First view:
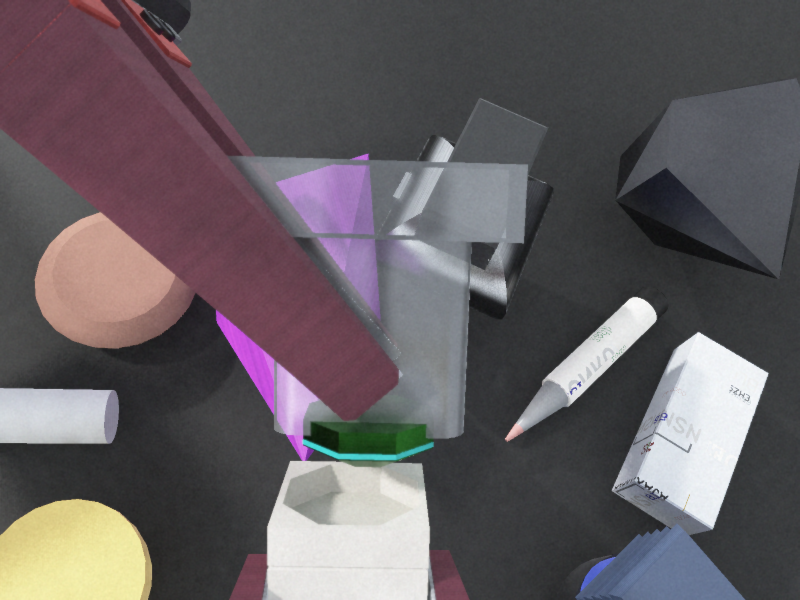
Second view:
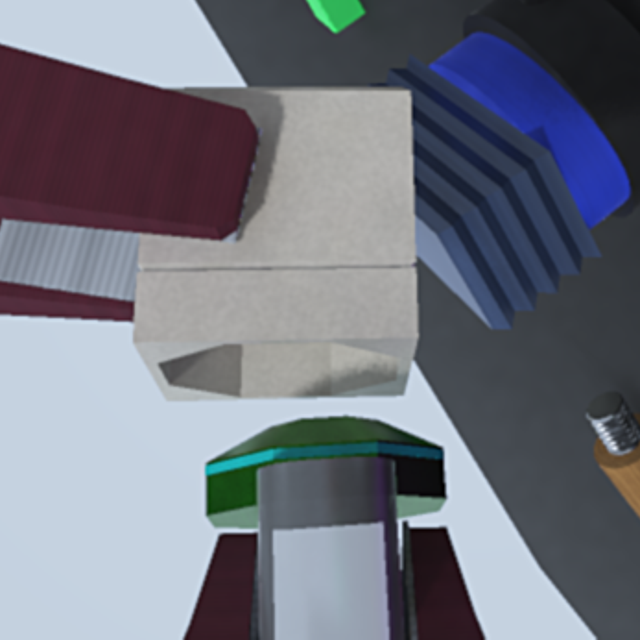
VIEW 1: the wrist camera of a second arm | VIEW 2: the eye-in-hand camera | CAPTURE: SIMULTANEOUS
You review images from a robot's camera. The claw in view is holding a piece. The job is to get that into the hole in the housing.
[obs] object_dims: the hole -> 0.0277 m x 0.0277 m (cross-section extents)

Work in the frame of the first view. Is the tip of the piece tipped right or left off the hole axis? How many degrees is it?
0.2° left
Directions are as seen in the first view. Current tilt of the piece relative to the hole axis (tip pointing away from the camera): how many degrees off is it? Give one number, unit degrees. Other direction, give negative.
-2.2
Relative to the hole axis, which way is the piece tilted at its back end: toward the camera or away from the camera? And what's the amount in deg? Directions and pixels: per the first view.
2.2° away
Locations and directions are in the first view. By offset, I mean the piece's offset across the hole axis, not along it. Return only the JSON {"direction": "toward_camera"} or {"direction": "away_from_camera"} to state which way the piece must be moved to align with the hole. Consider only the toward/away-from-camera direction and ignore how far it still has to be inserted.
{"direction": "toward_camera"}
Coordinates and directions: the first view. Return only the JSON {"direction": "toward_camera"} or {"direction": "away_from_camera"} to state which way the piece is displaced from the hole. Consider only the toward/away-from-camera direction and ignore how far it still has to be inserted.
{"direction": "away_from_camera"}
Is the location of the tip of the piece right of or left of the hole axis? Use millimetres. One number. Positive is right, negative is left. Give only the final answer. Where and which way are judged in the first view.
+3.2
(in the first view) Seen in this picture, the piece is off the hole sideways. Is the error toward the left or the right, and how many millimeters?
Toward the right, 3.2 mm
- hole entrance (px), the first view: (352, 492)
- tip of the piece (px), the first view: (368, 456)
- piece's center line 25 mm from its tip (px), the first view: (371, 342)
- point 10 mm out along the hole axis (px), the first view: (353, 447)
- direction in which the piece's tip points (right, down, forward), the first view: [-0.03, 0.99, 0.15]
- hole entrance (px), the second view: (282, 372)
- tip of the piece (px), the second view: (324, 427)
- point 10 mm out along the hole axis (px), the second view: (280, 459)
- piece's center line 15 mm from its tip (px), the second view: (329, 561)
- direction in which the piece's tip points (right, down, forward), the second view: [-0.08, -0.90, 0.42]
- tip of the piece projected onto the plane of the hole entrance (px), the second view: (324, 376)
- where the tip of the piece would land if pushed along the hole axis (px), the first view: (368, 481)
